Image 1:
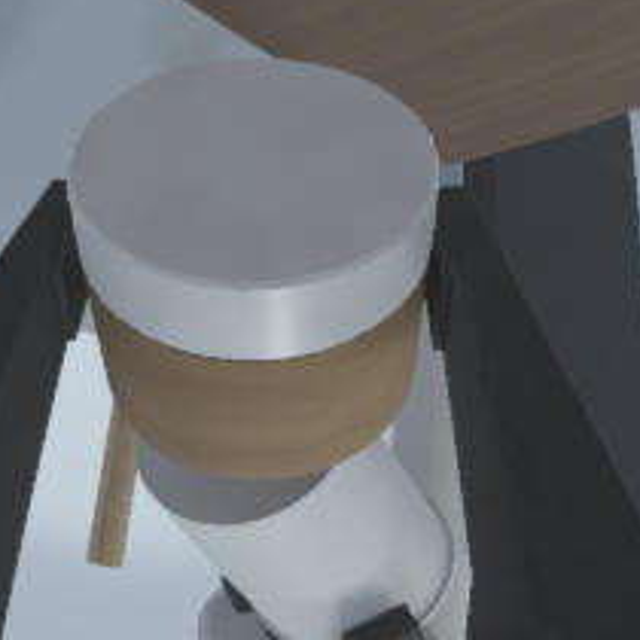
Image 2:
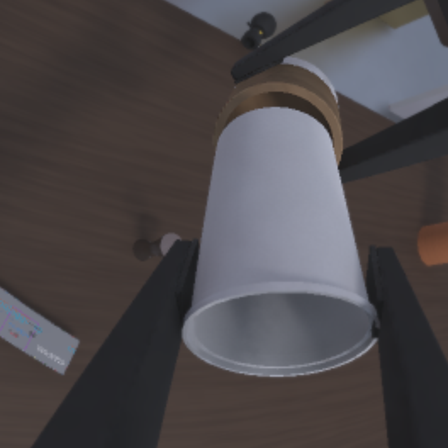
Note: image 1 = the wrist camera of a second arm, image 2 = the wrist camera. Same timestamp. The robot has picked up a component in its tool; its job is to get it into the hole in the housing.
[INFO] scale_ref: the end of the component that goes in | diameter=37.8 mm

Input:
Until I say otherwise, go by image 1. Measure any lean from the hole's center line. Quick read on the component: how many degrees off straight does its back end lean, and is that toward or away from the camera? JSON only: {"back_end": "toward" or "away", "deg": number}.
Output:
{"back_end": "away", "deg": 2}
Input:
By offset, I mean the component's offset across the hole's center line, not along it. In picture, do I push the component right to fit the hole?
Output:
Yes
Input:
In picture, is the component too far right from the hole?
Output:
No
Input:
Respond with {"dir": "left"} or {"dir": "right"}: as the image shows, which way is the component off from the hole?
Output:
{"dir": "left"}
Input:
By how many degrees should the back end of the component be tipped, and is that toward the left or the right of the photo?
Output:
18°, toward the left.
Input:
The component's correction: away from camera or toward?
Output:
Away from the camera.
